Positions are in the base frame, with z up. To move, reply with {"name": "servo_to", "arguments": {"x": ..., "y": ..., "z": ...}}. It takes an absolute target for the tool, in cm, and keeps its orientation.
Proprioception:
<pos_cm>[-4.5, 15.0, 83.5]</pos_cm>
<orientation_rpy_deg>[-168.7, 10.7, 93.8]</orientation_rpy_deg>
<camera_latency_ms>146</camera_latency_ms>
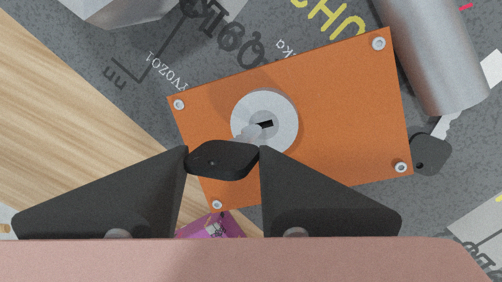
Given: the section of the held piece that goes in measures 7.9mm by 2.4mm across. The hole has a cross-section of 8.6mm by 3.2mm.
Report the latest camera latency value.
146 ms
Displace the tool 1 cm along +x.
{"name": "servo_to", "arguments": {"x": -3.5, "y": 15.0, "z": 83.5}}
